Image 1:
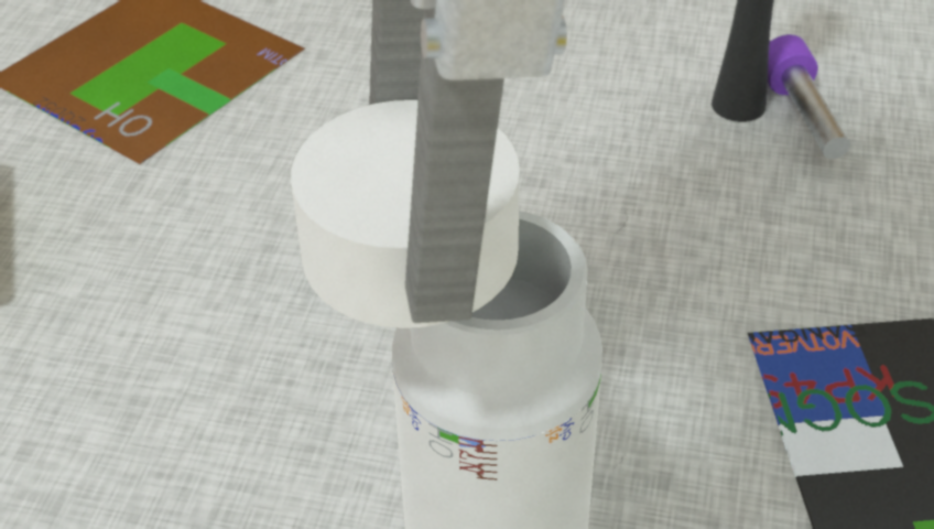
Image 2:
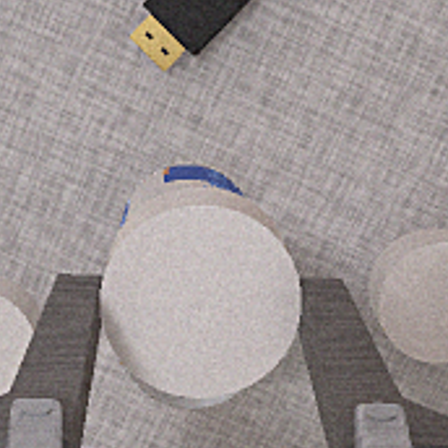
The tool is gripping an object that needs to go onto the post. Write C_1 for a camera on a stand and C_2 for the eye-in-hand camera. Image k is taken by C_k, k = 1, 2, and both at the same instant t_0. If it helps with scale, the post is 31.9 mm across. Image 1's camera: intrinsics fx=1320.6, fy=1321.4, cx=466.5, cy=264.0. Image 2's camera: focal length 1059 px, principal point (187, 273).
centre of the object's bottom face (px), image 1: (410, 250)
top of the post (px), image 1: (497, 266)
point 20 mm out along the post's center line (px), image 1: (497, 179)
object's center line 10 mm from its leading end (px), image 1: (407, 206)
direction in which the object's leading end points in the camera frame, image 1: [0.01, 0.72, 0.70]
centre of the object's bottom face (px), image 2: (198, 277)
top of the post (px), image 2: (192, 339)
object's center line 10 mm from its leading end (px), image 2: (199, 291)
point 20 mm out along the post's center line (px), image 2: (193, 373)
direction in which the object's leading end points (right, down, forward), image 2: [-0.01, -0.27, 0.96]
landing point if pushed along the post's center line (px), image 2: (198, 269)
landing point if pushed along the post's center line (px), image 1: (411, 273)

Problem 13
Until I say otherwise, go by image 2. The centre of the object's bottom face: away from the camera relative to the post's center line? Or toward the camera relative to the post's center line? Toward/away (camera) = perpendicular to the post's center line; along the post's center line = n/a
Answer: toward

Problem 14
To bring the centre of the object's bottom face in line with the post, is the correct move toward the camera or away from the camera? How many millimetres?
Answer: 14.9 mm away

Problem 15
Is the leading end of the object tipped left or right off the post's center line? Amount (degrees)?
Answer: 0.0°

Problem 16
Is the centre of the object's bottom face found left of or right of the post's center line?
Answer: right

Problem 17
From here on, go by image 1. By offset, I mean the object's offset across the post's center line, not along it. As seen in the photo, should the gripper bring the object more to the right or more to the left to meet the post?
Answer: It should bring it more to the right.

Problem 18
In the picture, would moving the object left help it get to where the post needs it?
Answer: No
